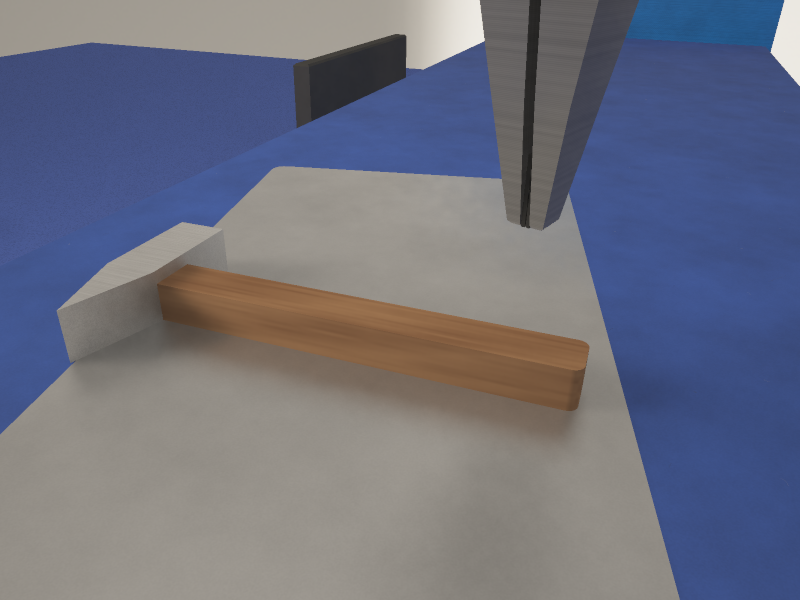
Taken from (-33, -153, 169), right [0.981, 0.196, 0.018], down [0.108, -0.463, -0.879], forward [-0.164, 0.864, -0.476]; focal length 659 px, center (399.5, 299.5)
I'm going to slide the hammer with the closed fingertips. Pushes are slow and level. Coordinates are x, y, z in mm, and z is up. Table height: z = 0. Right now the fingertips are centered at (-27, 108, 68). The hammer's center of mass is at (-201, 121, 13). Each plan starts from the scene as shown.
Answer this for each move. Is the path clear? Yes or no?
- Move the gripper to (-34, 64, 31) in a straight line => Yes
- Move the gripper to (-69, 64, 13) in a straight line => Yes
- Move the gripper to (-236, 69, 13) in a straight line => No
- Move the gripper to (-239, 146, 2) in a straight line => No
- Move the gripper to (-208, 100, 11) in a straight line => No
